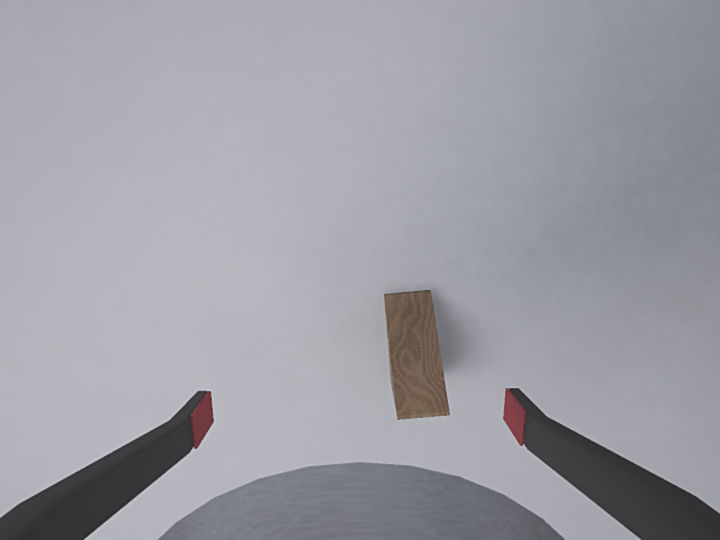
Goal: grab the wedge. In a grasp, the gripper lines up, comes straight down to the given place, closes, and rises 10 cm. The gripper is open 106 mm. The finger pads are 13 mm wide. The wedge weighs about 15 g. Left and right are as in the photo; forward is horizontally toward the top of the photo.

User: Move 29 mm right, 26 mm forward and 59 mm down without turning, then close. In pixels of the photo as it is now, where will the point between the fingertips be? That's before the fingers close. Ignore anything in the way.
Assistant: (415, 292)

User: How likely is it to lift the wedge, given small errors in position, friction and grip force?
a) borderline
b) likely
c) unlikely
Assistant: c
